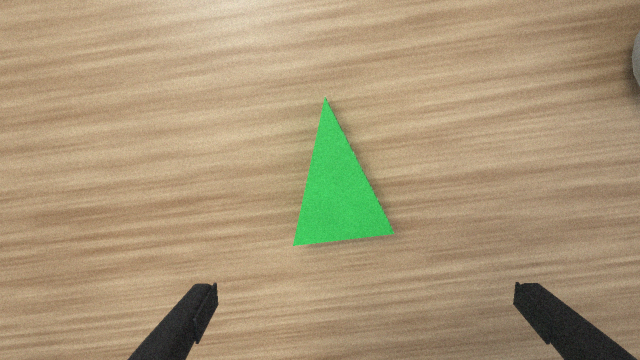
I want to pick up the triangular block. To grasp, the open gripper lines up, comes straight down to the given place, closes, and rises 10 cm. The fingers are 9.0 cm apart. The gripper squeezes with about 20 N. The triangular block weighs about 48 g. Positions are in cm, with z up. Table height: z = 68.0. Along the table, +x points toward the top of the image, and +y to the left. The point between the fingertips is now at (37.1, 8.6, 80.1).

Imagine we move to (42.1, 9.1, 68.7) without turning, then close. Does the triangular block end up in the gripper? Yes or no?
Yes
